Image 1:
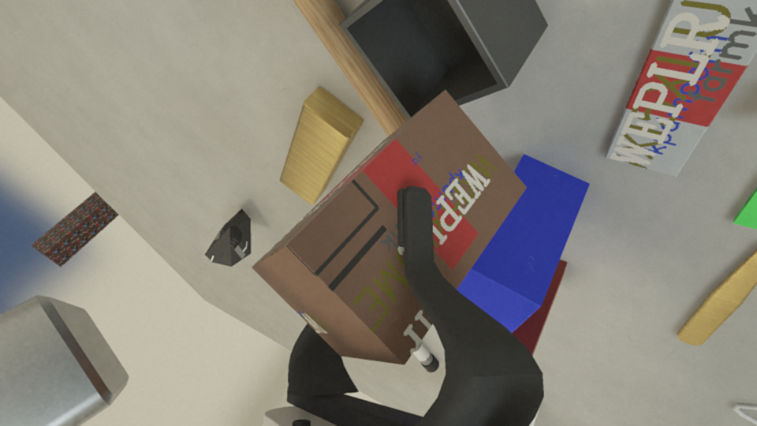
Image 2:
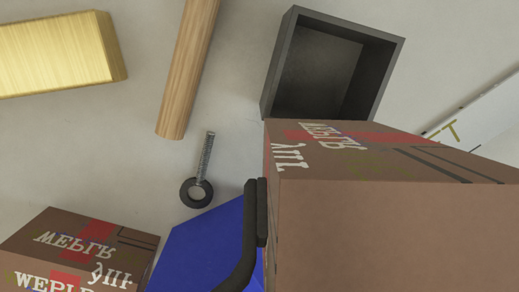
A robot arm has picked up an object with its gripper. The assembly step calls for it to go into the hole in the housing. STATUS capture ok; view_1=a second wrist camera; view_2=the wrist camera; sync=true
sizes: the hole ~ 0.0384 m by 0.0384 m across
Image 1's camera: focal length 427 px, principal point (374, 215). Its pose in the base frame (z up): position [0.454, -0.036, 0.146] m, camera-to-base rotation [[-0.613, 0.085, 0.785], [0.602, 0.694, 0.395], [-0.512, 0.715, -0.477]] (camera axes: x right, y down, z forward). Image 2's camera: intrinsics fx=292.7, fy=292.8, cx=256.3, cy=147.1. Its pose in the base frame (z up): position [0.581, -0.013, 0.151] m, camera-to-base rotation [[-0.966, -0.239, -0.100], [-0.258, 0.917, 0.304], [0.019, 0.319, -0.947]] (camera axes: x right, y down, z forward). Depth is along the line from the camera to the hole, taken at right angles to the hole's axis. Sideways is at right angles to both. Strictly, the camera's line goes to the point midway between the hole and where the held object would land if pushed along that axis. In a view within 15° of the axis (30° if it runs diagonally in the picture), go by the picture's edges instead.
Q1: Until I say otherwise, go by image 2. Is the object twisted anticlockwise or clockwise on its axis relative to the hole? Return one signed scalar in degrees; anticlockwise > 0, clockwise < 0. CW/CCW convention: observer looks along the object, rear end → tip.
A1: 13
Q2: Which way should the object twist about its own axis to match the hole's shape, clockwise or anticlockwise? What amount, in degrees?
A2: clockwise, 13 degrees
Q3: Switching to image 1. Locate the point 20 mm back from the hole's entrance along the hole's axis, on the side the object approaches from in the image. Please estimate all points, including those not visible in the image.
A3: (386, 90)
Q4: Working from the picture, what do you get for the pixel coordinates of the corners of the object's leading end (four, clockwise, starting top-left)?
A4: (383, 140), (445, 89), (527, 187), (450, 216)
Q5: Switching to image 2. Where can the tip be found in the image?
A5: (314, 171)
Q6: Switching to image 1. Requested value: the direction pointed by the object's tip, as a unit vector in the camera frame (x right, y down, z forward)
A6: [0.59, -0.64, 0.48]
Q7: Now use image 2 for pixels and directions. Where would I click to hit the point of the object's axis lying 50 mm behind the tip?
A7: (365, 247)
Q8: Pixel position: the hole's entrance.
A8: (331, 80)
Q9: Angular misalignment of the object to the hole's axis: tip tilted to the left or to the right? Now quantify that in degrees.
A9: right, 1 degree
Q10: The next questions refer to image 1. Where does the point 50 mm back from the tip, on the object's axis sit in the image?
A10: (355, 268)
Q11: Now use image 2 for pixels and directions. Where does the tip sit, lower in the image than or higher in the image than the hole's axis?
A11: lower
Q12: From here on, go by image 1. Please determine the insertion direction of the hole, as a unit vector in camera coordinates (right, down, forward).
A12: [0.51, -0.71, 0.48]
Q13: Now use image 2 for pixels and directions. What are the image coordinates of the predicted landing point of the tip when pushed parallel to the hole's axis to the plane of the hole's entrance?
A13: (306, 155)
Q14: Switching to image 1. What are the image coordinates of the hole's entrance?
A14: (417, 54)
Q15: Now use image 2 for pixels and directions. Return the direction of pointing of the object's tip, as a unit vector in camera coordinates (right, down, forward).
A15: [-0.01, -0.22, 0.98]
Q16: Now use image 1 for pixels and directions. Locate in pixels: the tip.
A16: (448, 161)
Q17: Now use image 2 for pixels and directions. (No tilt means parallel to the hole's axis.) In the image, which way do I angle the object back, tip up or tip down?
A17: Tip up
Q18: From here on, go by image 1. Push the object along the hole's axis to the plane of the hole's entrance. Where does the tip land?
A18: (468, 130)
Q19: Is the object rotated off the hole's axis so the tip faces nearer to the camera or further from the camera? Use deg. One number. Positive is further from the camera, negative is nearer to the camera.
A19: 0
